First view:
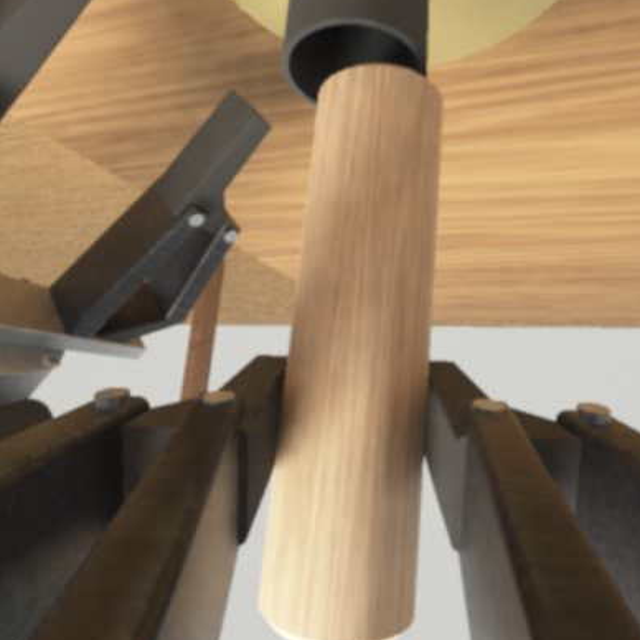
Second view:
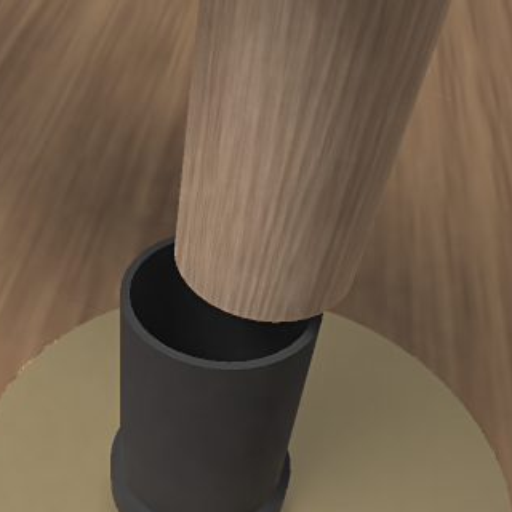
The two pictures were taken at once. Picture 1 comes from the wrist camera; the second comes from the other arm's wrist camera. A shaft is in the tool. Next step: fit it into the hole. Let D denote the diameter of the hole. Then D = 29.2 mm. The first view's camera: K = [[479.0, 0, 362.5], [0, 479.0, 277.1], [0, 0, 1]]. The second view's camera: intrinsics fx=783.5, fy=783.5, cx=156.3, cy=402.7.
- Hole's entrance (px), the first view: (354, 74)
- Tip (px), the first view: (381, 97)
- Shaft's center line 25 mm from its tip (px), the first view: (372, 200)
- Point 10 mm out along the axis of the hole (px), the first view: (351, 113)
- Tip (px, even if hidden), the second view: (262, 265)
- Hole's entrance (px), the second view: (221, 294)
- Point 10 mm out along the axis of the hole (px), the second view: (228, 243)
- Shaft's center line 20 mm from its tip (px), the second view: (286, 157)
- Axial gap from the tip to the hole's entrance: 2.9 mm
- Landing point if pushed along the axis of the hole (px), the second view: (259, 279)
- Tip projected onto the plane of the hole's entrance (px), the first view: (382, 86)
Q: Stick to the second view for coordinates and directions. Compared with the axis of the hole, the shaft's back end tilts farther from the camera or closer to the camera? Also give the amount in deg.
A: 2° closer
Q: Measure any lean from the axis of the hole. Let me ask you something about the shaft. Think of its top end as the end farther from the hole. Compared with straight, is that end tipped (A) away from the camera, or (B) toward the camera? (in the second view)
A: B
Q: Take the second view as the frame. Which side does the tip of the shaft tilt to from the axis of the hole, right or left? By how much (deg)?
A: 2° left
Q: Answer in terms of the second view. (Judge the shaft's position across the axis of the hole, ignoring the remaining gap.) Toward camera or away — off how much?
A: 4.8 mm away from the camera.
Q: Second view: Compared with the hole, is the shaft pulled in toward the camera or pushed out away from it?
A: Pushed out
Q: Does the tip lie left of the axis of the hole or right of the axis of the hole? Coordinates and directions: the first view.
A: Right
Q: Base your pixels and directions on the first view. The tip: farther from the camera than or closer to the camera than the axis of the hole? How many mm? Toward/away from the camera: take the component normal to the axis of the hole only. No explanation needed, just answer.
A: 3.6 mm farther
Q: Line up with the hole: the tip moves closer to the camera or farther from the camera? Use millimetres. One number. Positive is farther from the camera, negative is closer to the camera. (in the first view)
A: -3.6
